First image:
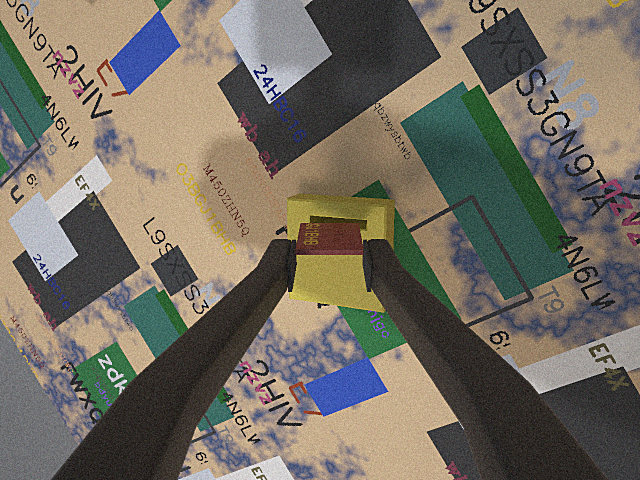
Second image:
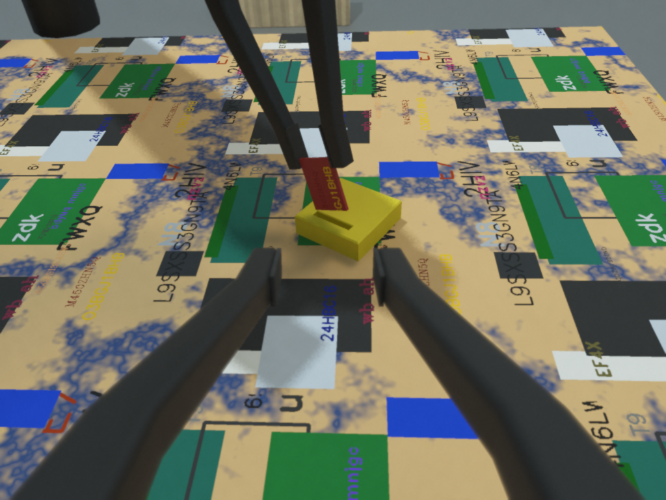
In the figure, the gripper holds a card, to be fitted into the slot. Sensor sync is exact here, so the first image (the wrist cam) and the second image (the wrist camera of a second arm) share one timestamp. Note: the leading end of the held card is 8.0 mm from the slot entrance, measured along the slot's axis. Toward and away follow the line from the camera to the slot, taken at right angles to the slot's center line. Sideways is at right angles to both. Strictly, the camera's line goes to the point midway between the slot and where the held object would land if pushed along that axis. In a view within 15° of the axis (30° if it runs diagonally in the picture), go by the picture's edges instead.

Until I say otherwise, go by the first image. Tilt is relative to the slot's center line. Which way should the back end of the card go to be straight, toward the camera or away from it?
Away from the camera, by 15.8°.
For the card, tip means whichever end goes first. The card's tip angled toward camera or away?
away
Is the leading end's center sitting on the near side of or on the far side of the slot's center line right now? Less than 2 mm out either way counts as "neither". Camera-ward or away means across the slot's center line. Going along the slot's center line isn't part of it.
neither
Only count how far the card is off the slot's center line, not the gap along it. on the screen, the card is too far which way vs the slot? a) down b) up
b
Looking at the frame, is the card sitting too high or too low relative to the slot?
Too high
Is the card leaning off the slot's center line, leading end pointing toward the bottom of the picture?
no
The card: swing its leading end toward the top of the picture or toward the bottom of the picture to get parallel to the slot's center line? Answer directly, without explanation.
down
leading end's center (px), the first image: [329, 225]
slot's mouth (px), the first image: [337, 222]
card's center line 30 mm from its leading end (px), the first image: [329, 250]
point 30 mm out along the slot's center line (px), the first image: [309, 239]
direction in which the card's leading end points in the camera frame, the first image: [0.00, -0.33, 0.95]
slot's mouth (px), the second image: [332, 219]
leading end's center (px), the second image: [331, 209]
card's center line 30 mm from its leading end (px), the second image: [316, 161]
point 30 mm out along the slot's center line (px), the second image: [330, 177]
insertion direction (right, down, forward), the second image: [0.04, 0.74, 0.67]
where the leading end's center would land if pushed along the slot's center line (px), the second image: [332, 220]
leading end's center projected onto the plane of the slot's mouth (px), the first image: [336, 221]
